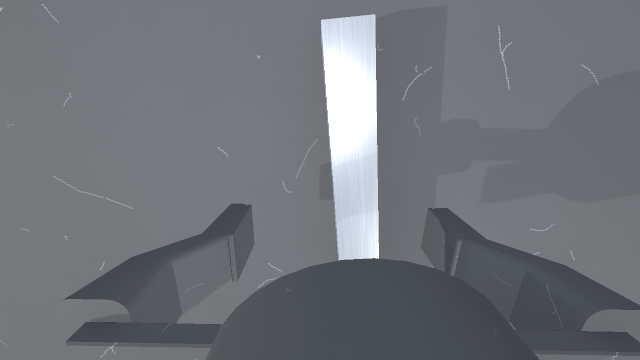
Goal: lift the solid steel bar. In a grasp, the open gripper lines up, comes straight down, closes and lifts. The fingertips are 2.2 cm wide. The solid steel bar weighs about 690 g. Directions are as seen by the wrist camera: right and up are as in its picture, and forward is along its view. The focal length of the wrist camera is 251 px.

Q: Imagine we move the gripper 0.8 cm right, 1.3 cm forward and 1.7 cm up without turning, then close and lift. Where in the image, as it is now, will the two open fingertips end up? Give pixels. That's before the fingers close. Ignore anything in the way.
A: (275, 187) and (428, 190)

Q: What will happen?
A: It's held firmly, and lifts cleanly.
